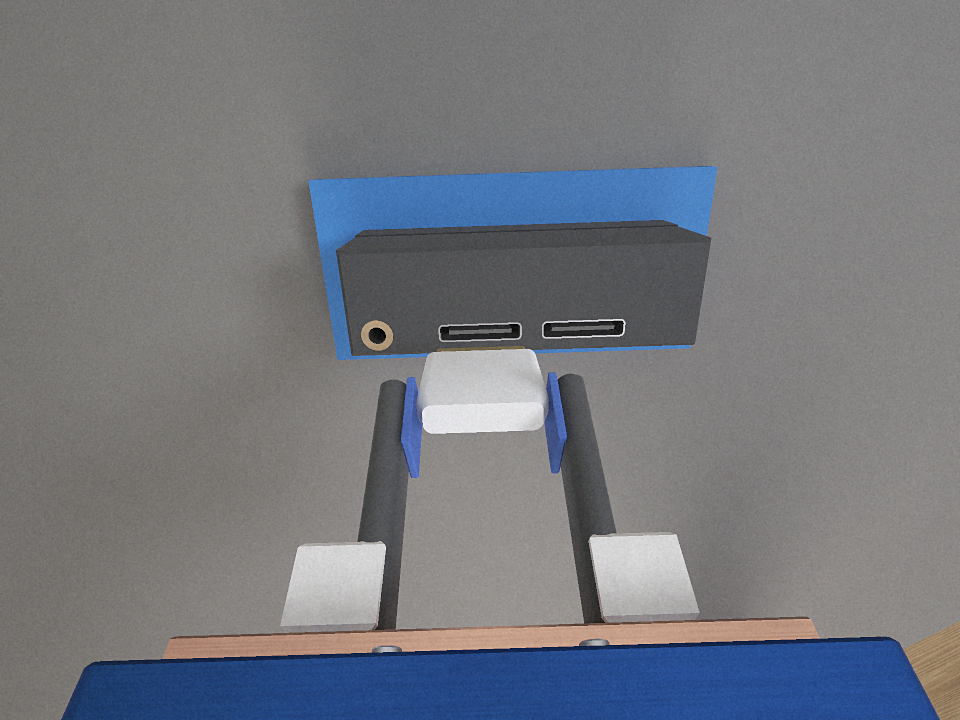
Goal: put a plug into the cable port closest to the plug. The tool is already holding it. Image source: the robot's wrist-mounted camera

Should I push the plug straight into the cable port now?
Yes. It's lined up and straight, so push it straight in.
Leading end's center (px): (480, 354)
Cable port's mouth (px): (480, 332)
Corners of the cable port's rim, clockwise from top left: (439, 326), (520, 323), (520, 338), (440, 340)
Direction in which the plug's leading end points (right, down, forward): [-0.01, -0.39, 0.92]
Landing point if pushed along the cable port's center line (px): (480, 332)
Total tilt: 0 degrees
